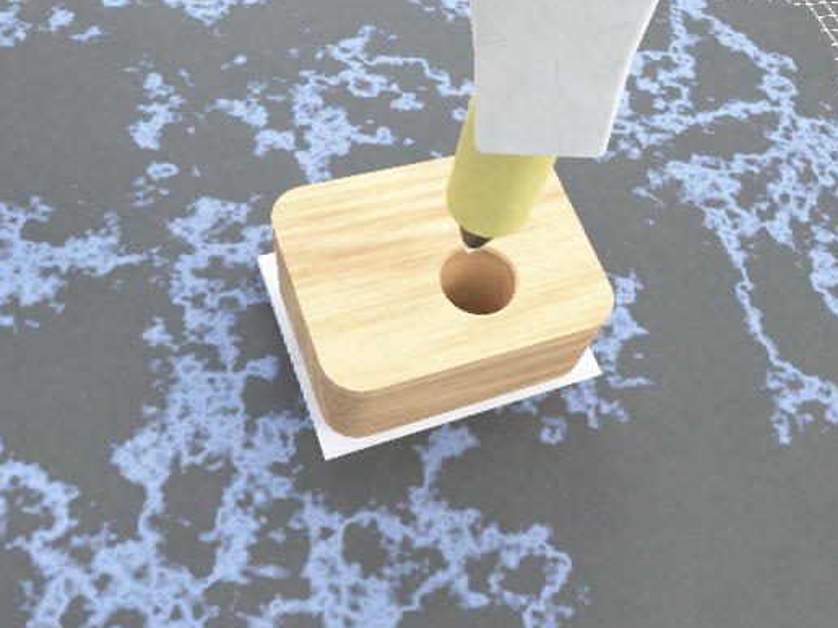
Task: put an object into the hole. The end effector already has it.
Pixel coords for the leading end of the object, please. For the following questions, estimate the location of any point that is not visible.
(469, 249)
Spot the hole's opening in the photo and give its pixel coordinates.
(478, 279)
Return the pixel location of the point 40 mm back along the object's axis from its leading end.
(502, 161)
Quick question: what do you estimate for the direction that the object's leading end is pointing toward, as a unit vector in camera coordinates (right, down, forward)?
[-0.21, 0.30, 0.93]
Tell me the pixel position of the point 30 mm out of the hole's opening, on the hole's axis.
(501, 210)
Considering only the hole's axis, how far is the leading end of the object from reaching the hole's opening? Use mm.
7 mm
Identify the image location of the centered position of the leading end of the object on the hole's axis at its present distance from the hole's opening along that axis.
(483, 264)
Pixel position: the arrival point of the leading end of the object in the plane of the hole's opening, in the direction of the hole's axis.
(464, 265)
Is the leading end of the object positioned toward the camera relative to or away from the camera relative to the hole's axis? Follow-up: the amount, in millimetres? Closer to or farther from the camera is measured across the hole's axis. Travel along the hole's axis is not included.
Away, 3 mm
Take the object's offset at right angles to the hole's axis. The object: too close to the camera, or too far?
Too far
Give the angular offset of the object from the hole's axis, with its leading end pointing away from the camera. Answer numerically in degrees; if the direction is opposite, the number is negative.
+5.8
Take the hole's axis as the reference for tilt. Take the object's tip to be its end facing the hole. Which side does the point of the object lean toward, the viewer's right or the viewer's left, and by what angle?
The viewer's left, 2.4°
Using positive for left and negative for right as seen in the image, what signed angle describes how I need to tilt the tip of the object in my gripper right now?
-2.4°
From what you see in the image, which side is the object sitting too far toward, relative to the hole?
The left
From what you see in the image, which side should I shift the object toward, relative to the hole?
The right
